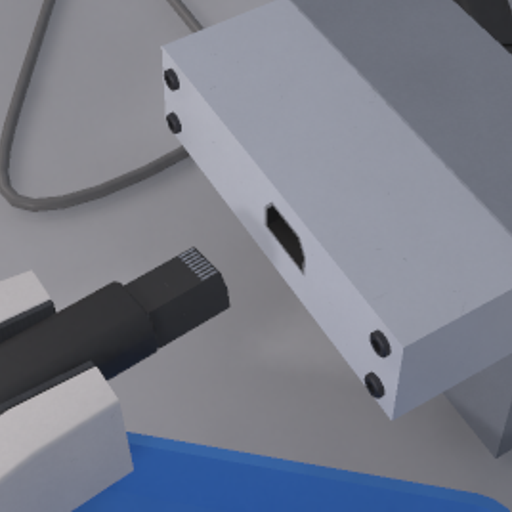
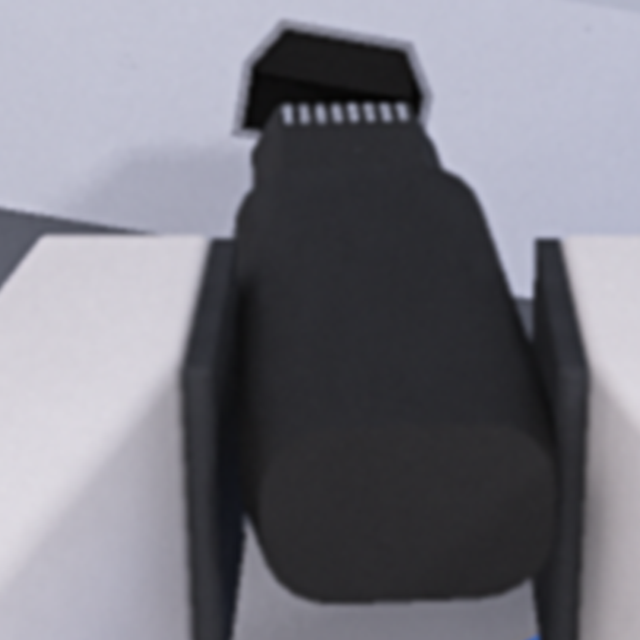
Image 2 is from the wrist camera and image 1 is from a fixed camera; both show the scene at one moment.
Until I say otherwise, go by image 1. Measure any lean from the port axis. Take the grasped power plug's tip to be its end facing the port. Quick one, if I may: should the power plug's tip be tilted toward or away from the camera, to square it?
Toward

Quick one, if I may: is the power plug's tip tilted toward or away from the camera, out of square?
Away

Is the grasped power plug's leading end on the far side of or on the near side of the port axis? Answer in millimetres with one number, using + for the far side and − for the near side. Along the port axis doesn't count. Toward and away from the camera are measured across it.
-1.0

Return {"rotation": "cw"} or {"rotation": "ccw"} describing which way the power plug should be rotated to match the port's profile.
{"rotation": "cw"}

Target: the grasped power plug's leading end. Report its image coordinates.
(209, 273)

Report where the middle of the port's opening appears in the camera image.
(284, 234)

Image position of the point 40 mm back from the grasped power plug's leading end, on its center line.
(30, 375)

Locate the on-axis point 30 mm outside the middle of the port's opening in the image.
(154, 297)

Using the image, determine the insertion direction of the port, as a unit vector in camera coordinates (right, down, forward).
[0.86, -0.36, 0.37]

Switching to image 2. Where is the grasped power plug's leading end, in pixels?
(343, 158)

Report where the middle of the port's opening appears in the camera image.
(336, 91)

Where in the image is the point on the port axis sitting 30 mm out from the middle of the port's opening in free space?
(325, 222)

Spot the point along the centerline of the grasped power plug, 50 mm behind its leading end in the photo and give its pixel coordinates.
(403, 491)

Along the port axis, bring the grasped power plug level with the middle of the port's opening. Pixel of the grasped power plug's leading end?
(348, 86)

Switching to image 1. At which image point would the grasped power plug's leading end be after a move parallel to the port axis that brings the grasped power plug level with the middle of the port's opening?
(287, 235)

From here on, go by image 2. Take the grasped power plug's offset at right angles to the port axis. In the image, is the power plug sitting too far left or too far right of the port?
Right

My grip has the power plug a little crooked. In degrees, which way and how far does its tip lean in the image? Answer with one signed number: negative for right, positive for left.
5°

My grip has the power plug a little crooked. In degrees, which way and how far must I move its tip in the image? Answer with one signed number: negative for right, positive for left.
-5°
